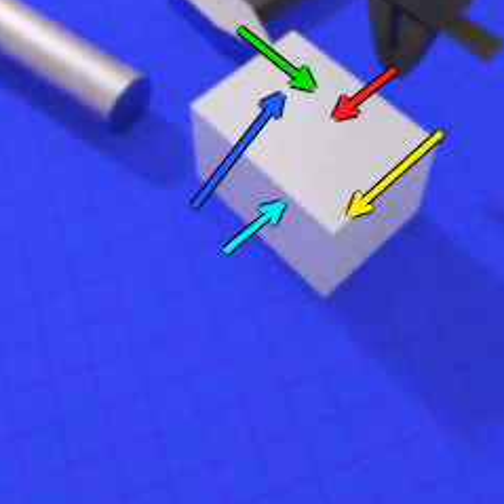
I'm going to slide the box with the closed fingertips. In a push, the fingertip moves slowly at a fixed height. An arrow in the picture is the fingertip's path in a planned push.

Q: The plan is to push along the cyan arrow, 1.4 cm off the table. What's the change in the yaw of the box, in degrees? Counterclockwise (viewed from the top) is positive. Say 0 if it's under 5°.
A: 0
